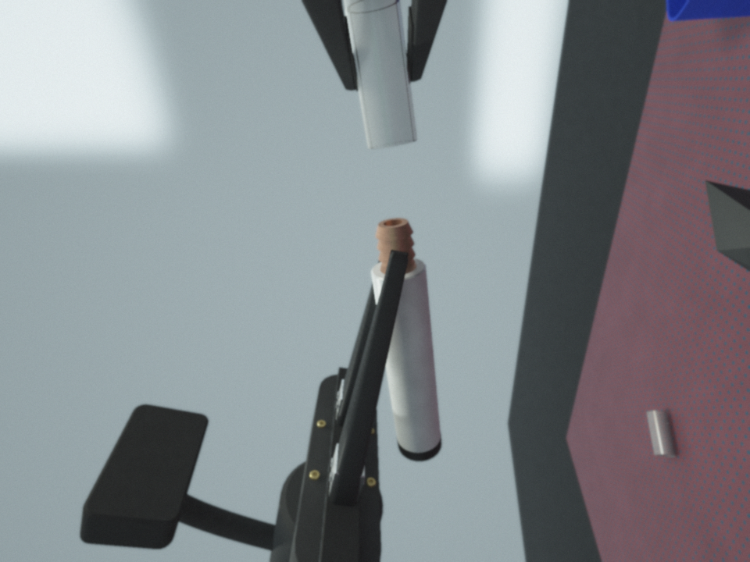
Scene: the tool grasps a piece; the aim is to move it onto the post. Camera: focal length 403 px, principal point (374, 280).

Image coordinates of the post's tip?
(392, 222)

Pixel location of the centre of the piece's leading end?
(392, 144)

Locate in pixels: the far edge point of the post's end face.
(392, 218)

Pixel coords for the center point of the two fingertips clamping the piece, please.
(382, 79)

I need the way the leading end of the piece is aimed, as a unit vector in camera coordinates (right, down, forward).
[0.17, 0.91, 0.37]

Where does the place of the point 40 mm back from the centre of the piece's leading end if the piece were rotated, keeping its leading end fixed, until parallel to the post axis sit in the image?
(379, 21)

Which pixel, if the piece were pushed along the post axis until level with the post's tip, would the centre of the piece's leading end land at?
(401, 219)

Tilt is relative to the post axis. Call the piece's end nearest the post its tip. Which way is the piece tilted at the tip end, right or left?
Right

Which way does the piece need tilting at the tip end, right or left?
Left

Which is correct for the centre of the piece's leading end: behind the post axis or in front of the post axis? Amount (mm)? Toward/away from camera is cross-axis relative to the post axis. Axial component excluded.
behind, 2.7 mm

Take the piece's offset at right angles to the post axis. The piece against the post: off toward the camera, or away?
away

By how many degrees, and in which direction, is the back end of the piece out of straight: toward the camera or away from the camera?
3.6°, away from the camera

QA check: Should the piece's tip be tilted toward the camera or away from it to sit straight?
The tip should be tilted 3.6° away from the camera.

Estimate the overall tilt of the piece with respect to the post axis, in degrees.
4.1°
